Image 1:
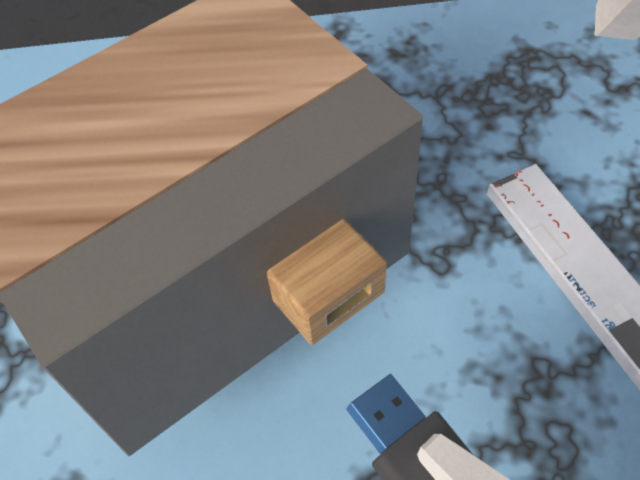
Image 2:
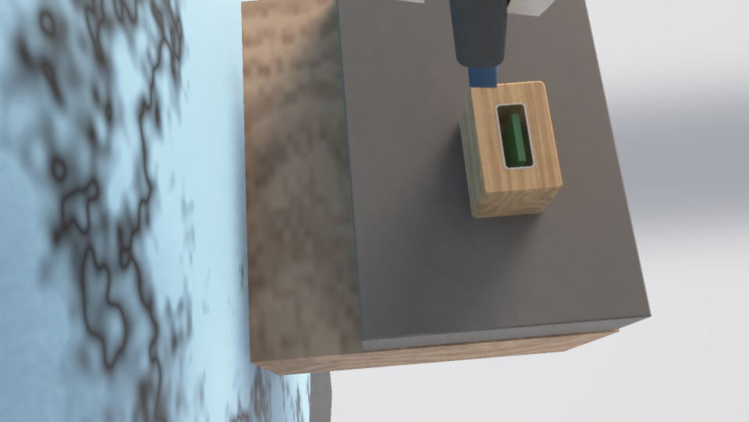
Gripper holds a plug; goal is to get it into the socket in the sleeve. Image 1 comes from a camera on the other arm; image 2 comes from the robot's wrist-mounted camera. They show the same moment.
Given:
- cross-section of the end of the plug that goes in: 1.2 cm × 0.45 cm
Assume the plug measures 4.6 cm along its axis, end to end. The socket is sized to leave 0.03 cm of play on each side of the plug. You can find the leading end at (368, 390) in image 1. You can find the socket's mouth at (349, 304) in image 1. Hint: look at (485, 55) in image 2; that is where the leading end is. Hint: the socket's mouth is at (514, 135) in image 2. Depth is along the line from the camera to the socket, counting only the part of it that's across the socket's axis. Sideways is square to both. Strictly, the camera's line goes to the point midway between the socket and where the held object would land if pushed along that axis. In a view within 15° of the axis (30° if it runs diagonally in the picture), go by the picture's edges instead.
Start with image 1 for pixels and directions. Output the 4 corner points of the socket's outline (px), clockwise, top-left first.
(326, 315), (370, 282), (370, 293), (327, 325)
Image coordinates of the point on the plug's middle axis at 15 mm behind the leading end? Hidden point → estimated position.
(412, 447)
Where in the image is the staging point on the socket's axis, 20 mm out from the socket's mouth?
(409, 369)
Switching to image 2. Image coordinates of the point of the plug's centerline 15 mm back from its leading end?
(483, 3)
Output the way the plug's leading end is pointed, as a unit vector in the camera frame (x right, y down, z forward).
[0.18, 0.29, 0.94]
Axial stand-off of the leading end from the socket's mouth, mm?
16.1 mm
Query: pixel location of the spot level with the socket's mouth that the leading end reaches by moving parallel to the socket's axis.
(472, 100)
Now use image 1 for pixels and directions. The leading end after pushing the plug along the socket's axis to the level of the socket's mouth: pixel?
(322, 338)
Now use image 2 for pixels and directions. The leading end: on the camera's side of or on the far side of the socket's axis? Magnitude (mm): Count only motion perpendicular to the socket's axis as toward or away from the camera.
far side, 3.8 mm
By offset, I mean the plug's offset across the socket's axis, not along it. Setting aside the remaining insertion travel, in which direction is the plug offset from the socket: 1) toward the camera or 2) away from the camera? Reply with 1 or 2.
2
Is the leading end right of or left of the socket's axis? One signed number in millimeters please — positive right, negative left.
-9.8
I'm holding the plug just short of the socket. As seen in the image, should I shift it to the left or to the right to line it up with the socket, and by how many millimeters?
To the right, 9.8 mm
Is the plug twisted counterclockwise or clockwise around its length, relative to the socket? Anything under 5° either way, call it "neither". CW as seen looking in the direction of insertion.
clockwise
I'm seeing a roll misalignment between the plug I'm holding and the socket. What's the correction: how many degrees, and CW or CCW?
12° CCW
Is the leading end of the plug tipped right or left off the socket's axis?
right
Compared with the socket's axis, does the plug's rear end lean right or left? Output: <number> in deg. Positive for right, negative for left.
-9
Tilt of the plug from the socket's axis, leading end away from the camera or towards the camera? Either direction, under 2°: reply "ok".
away
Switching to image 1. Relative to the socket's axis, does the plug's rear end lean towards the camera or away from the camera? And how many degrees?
away, 10°
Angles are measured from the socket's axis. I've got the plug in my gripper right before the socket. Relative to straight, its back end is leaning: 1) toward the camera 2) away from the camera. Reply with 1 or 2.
2
